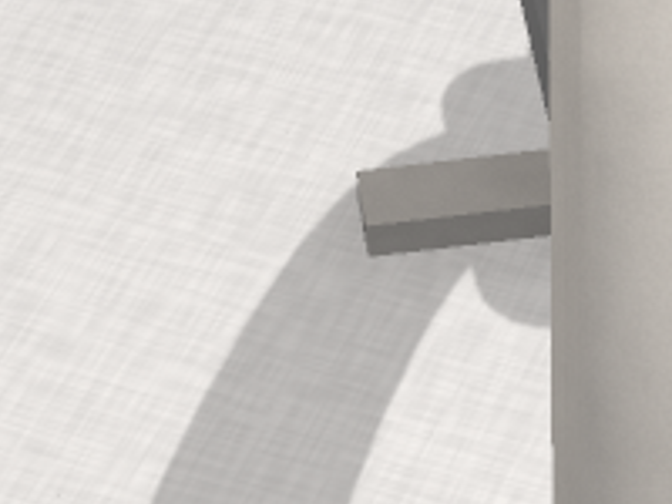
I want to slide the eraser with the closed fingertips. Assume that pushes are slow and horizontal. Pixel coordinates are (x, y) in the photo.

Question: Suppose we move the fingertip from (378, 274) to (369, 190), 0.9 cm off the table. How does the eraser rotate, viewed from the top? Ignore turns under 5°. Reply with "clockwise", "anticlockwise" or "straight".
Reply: clockwise
